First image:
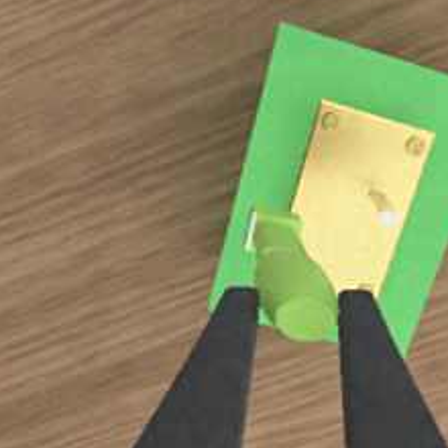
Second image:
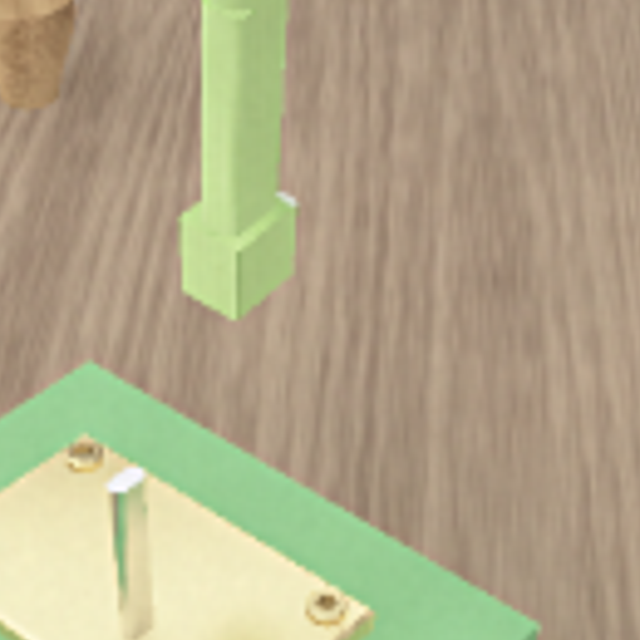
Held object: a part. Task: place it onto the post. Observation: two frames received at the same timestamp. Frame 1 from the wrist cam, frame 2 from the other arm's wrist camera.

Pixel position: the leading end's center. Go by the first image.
(271, 227)
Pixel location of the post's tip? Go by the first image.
(389, 217)
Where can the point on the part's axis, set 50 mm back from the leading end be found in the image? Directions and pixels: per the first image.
(286, 268)
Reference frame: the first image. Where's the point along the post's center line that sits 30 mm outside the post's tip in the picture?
(406, 246)
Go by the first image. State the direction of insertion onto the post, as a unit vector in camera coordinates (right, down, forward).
[-0.03, -0.39, 0.92]
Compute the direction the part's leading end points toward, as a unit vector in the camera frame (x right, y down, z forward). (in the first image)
[-0.11, -0.31, 0.94]
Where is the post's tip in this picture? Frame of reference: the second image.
(125, 480)
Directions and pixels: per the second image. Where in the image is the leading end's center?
(237, 282)
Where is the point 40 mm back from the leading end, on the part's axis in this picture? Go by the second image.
(244, 35)
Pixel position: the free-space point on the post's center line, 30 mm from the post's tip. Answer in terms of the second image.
(110, 298)
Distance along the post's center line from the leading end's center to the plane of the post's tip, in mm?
10.2 mm
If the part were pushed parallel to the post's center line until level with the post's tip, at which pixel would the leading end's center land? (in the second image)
(238, 339)
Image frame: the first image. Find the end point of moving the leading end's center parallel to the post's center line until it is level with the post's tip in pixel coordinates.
(271, 218)
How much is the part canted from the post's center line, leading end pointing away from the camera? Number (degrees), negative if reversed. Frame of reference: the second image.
6
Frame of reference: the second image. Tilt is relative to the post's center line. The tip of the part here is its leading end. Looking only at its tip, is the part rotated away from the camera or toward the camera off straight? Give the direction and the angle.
Away from the camera, 6°
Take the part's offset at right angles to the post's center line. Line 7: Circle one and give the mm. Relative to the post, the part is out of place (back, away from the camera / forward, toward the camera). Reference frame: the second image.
Back, away from the camera, 31.0 mm
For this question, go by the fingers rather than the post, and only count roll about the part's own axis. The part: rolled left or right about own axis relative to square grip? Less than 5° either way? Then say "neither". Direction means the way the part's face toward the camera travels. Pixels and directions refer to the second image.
Left
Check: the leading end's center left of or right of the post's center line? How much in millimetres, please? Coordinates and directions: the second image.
Right, 17.2 mm
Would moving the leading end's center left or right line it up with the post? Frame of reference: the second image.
Left
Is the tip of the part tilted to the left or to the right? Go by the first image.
The tip is tilted to the left.
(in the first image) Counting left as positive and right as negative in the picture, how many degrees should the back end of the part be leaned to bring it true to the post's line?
5°
